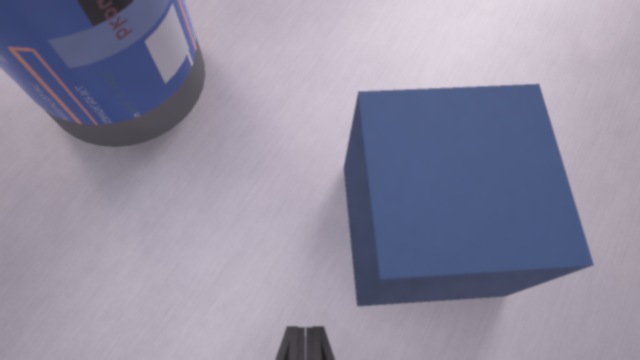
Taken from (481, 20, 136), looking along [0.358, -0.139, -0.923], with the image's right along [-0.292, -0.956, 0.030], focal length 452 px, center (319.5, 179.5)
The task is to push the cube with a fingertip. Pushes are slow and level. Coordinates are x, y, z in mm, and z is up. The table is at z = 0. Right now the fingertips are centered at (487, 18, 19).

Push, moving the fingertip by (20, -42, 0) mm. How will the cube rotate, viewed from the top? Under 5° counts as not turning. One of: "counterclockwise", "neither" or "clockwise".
counterclockwise

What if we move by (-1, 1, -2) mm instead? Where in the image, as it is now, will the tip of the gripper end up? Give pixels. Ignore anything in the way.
(304, 345)
